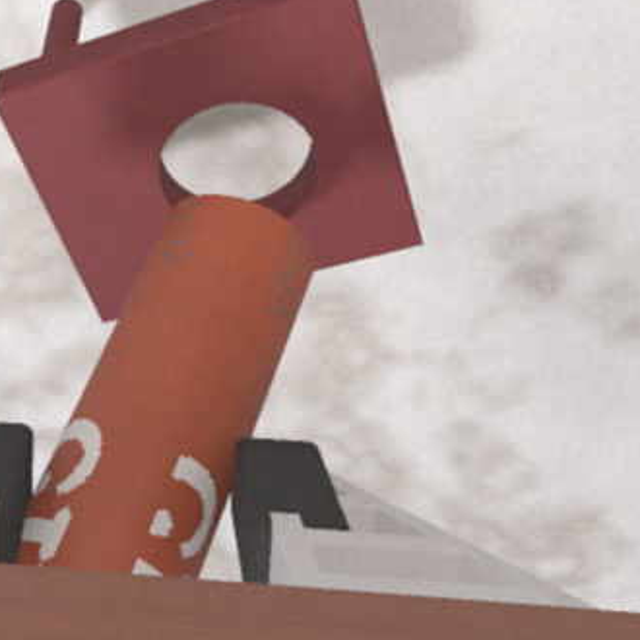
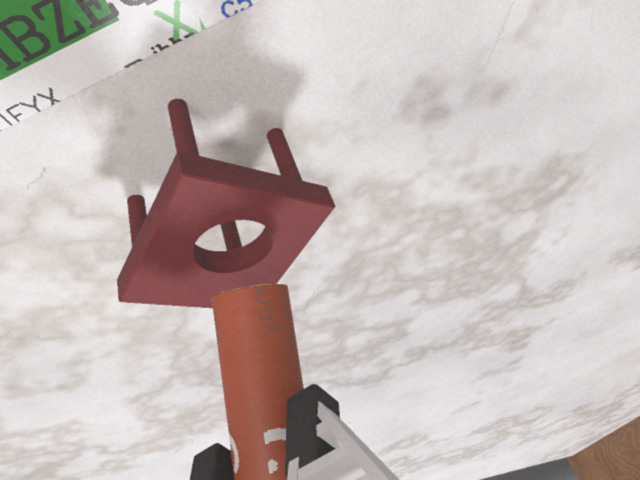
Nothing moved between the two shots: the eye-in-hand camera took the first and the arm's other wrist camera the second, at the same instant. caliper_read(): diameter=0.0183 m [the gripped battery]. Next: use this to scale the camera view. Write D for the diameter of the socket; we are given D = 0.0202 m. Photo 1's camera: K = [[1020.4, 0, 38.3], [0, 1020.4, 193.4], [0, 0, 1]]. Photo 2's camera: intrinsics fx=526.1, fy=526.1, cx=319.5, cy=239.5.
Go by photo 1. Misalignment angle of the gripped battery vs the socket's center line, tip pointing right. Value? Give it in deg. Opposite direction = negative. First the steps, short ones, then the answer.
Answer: Tip at (240, 242)
30 mm back along its center line: (146, 461)
If it were straight, that would be at (258, 431)
The difference has a component of 119.0 px left
At about 10.03 px/mm, that's 119.0 / 10.03 = 11.9 mm
Its tail end leans asin(11.9 / 30) = 23° that way, so its tip points right
Answer: 23

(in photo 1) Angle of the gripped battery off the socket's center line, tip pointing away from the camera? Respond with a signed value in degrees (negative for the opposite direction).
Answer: -16

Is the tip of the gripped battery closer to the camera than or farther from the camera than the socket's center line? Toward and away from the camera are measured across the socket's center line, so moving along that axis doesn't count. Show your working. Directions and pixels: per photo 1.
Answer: Photo 1: tip at (240, 242), socket at (237, 171)
Photo 2: tip at (249, 290), socket at (233, 248)
Let g be the gap along the axis, d the offset away from photo 1's camera, and s the offset to the right in photo 1
s ≈ -0.4 mm
In photo 1 it looks 8.5 mm out along the axis: 0.55 g + 0.84 d = 8.5
In photo 2 it looks 10.8 mm out along the axis: 0.78 g + 0.45 d - 0.44 s = 10.8
Solving: g = 12.5 mm, d = 1.9 mm
Answer: farther
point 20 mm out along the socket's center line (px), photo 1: (247, 268)
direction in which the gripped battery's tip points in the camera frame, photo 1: [0.43, -0.74, 0.52]
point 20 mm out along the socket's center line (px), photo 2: (251, 314)
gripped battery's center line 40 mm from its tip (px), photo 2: (274, 466)
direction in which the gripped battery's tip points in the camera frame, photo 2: [-0.17, -0.97, 0.19]
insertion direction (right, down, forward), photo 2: [-0.29, -0.75, 0.60]
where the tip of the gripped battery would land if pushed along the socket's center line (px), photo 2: (239, 251)
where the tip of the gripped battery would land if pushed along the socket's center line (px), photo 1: (235, 185)

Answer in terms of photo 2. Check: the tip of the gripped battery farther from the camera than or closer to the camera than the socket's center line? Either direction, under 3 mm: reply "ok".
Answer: ok

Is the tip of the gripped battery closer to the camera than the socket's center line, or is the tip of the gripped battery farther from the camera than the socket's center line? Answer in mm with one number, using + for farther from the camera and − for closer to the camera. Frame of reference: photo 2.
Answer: 1.8

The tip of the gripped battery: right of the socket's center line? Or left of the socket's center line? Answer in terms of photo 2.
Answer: right

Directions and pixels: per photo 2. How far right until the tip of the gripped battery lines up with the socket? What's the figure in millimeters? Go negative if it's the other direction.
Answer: -1.1

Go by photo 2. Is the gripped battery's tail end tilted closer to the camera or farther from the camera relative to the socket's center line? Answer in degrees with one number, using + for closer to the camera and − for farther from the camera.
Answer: -27
